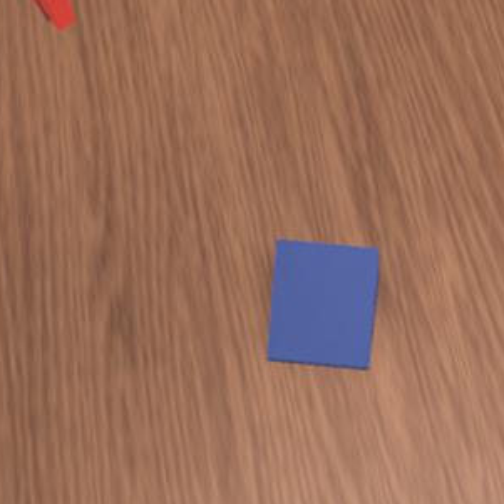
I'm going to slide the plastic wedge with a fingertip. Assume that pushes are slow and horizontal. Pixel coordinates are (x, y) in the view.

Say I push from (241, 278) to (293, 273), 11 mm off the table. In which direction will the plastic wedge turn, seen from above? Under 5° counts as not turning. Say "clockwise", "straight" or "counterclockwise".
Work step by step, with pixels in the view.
In the view, it goes mostly right.
The center of mass is at (325, 296).
The push's line passes above the center of mass.
Pushing right, above the center of mass, turns it clockwise.
Answer: clockwise
